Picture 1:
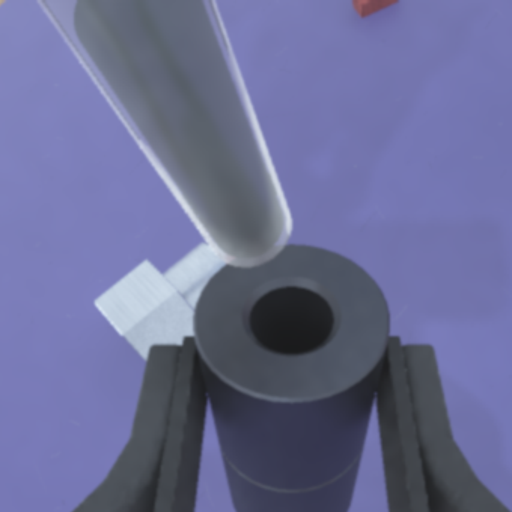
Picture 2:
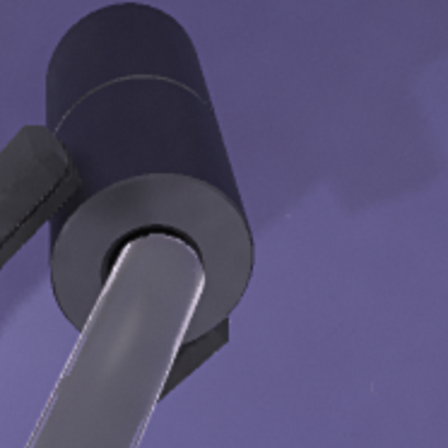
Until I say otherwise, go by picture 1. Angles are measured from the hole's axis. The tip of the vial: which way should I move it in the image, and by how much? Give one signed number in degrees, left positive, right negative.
10°
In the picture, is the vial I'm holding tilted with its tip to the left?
No
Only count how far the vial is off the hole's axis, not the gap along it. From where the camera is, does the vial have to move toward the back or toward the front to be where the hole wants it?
front
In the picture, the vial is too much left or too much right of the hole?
Too much left
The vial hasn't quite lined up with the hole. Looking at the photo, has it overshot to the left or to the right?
It has overshot to the left.
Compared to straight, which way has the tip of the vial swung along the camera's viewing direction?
Away from the camera
